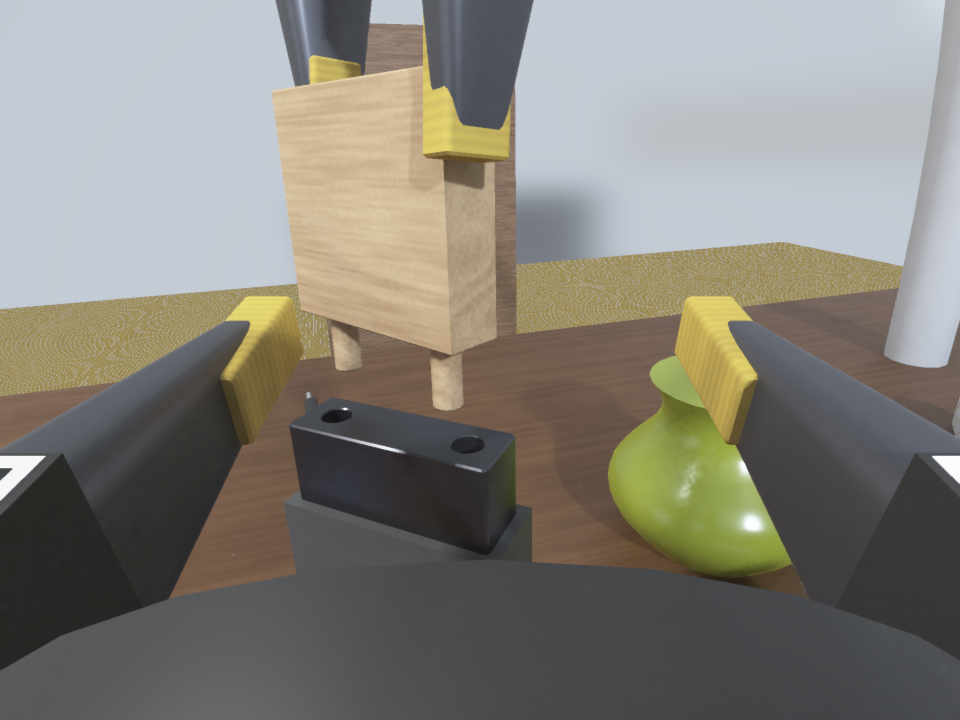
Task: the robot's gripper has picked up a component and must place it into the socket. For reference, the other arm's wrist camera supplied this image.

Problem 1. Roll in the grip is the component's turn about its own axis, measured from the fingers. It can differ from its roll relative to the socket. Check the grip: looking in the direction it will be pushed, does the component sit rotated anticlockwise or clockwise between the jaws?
It sits rotated anticlockwise between the jaws.

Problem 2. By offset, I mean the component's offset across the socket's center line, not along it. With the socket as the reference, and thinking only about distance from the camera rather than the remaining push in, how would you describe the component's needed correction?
Closer to the camera

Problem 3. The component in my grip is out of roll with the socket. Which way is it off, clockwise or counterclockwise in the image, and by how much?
Clockwise, by 16.2°.

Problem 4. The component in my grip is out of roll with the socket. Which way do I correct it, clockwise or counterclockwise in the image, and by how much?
Counterclockwise, by 16.2°.

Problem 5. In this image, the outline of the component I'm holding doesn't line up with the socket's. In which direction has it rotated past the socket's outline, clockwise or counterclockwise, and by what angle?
Clockwise, 16.2°.
